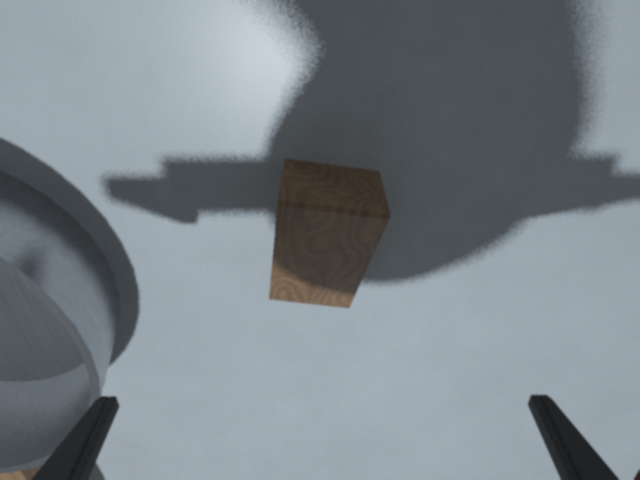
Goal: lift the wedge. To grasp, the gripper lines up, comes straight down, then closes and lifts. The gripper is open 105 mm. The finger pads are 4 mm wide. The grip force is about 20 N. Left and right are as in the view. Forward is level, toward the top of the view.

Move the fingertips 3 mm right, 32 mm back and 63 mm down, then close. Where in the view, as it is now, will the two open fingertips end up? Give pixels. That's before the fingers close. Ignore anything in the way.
(199, 324) and (459, 323)

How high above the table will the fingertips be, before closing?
15 mm

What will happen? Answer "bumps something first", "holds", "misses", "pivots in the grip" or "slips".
misses

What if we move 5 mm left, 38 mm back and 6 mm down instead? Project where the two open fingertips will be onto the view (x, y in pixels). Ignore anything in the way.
(138, 466) and (477, 464)
